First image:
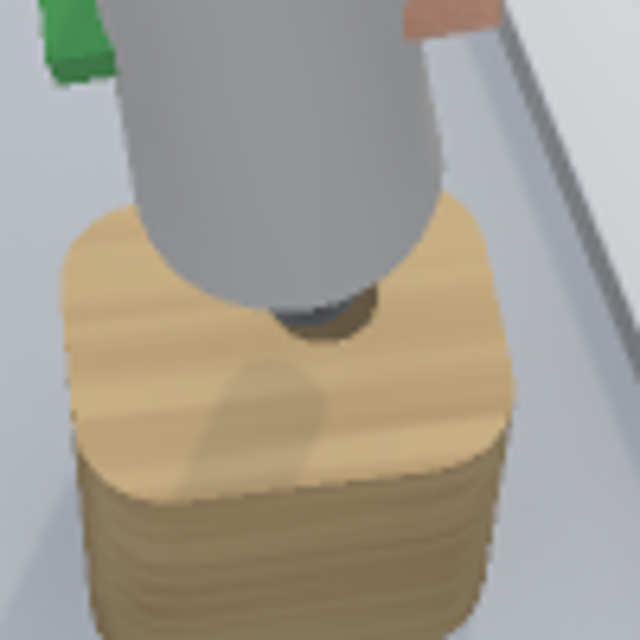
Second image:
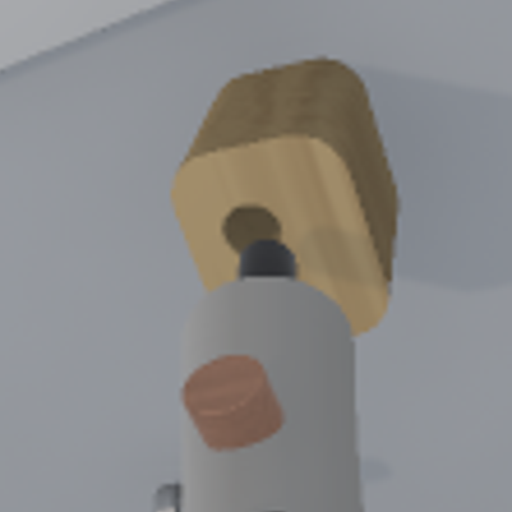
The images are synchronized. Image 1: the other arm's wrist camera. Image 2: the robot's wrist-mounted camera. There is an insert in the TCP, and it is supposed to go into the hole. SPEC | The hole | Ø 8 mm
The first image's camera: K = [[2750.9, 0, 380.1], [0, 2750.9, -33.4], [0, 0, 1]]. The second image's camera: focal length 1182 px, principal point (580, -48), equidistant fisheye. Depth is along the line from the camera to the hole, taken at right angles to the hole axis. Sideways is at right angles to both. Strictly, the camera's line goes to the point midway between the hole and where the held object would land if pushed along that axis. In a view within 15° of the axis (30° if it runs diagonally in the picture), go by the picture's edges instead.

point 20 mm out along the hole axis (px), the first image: (331, 136)
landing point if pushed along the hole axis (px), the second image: (274, 239)
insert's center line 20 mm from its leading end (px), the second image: (268, 358)
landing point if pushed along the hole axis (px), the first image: (306, 325)
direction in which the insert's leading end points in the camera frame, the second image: [-0.23, -0.33, 0.92]
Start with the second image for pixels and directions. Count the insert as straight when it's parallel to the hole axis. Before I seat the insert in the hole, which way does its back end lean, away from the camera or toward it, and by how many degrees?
Away from the camera, by 2 degrees.
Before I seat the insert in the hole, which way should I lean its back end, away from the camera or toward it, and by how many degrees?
Toward the camera, by 2 degrees.
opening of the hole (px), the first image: (323, 293)
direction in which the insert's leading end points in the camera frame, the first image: [0.05, 0.51, 0.86]
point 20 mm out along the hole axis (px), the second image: (227, 310)
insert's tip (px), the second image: (267, 262)
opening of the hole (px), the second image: (253, 232)
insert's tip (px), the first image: (308, 279)
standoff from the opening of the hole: 6.2 mm
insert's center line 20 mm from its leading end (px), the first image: (284, 151)
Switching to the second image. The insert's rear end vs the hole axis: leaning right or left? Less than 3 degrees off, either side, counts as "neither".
right
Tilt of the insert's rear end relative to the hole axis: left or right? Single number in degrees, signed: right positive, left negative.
9
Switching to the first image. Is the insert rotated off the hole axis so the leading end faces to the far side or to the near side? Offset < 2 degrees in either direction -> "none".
far side
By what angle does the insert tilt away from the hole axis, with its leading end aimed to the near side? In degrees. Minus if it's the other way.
-8
